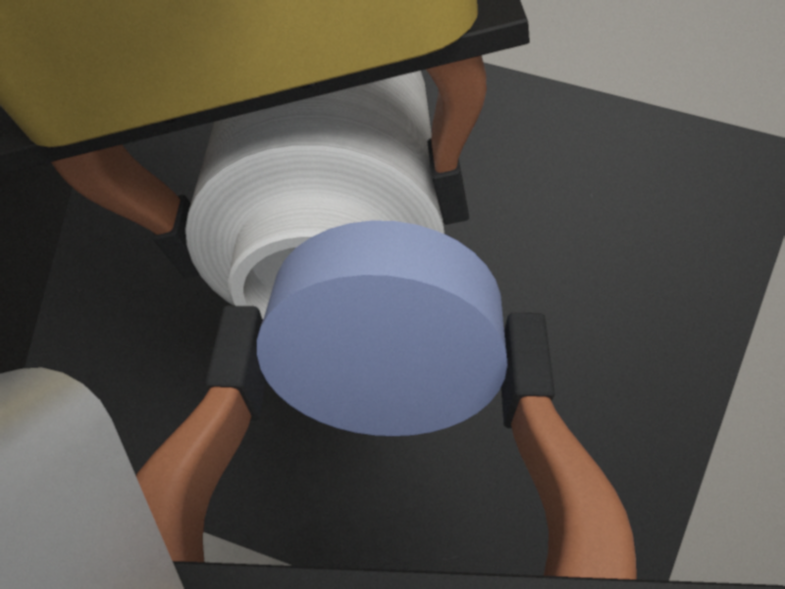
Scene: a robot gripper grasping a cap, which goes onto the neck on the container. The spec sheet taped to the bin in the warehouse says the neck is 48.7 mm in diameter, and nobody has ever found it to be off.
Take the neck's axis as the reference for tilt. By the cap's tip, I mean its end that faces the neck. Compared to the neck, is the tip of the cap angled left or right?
Right.

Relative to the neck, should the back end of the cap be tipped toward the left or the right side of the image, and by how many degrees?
Toward the right side, 5.9 degrees

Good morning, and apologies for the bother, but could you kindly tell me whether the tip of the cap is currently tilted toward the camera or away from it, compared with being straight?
Away

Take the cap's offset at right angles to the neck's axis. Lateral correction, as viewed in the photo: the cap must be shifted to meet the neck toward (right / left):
Left

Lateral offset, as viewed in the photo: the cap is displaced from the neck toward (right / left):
Right

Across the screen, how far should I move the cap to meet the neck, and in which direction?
18 mm to the left

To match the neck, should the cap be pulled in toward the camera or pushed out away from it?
Pushed out

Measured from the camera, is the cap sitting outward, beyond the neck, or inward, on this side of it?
Inward
